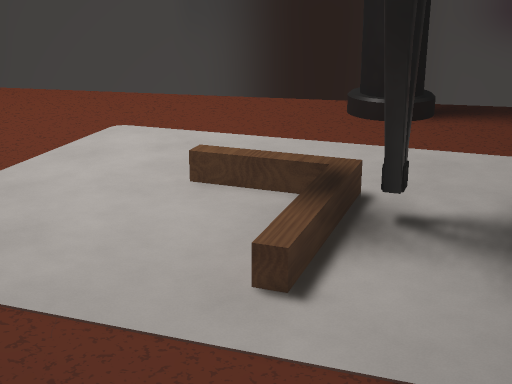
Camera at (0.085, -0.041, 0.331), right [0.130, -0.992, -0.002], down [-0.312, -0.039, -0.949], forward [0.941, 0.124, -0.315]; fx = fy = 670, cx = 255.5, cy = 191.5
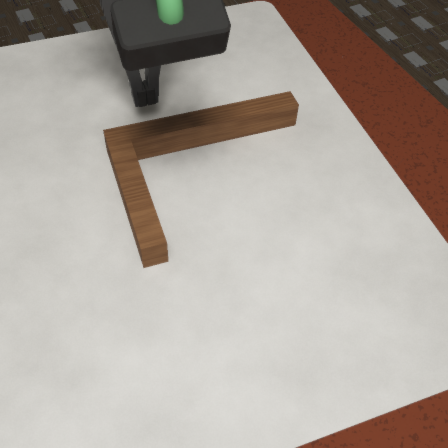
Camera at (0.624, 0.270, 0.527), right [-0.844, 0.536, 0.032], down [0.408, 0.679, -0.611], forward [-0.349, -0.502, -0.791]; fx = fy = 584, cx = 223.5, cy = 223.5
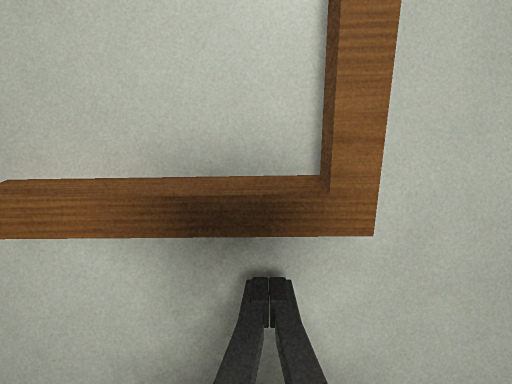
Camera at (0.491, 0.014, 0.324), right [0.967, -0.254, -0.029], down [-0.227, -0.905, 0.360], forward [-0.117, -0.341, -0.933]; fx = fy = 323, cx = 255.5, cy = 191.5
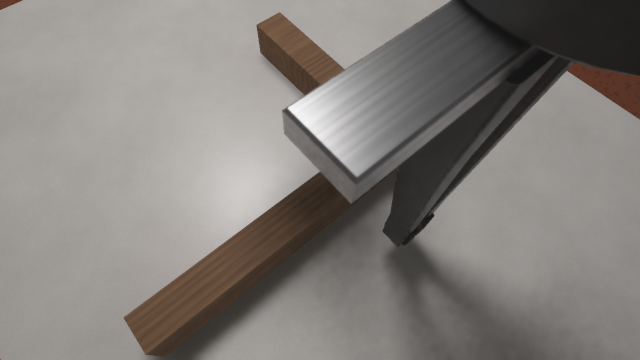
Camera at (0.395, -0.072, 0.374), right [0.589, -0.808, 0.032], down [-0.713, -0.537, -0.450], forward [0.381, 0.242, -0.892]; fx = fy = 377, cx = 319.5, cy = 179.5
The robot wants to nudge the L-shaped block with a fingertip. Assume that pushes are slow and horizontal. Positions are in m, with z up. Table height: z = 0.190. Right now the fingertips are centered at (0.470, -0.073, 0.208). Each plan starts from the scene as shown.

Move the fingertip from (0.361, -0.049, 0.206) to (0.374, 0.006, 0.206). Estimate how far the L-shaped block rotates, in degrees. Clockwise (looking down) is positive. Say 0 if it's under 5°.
14

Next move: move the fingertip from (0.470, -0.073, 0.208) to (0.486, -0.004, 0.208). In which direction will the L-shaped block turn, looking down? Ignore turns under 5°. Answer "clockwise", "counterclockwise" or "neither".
counterclockwise

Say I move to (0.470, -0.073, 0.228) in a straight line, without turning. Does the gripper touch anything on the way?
No.
